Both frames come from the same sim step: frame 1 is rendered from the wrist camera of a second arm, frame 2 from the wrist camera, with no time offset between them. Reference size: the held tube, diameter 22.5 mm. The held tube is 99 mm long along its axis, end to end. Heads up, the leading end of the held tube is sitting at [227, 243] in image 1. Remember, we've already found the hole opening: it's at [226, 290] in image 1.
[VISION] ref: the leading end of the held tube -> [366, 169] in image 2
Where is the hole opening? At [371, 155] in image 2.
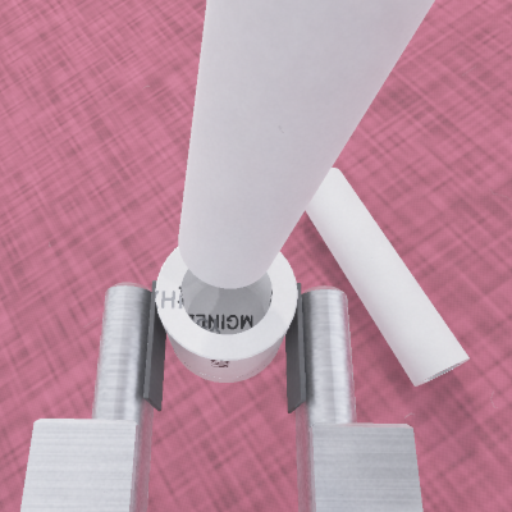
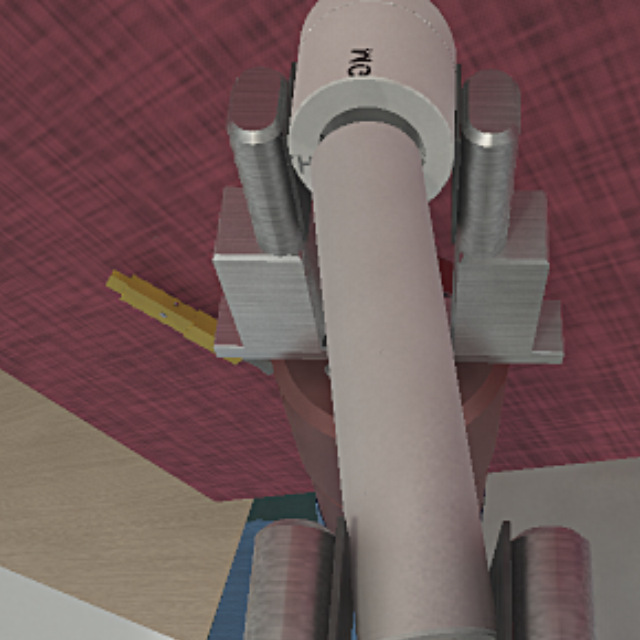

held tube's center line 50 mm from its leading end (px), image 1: [290, 62]
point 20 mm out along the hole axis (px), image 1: [227, 254]
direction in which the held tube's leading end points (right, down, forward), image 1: [-0.17, 0.30, 0.94]
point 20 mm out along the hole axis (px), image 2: [366, 227]
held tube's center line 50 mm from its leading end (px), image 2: [394, 382]
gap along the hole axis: 12 mm
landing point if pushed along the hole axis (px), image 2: [369, 126]
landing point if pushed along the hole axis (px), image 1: [226, 265]
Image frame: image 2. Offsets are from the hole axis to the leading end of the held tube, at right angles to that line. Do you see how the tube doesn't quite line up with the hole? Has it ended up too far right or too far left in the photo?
It's ended up too far left.
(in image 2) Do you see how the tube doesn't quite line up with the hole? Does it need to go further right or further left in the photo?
It needs to go further right.
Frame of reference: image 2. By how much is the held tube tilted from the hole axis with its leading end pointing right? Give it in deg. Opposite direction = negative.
-9
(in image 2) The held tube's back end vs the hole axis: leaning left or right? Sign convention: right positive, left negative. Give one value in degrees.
+9
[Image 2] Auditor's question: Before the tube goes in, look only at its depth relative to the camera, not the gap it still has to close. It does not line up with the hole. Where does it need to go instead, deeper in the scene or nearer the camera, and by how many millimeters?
Deeper in the scene, 7 mm
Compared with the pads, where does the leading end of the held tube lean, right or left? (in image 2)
left
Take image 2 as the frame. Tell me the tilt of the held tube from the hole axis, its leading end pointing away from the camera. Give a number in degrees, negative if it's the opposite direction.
0
